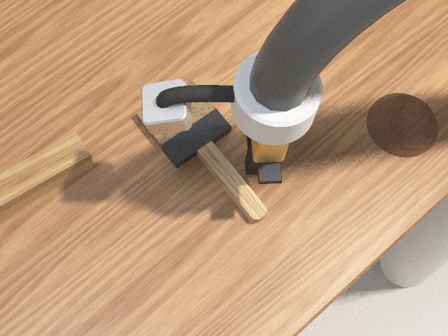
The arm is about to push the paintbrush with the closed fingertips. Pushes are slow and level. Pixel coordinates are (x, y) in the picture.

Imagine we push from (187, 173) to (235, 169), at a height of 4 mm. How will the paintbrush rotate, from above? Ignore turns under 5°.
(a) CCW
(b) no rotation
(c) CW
a
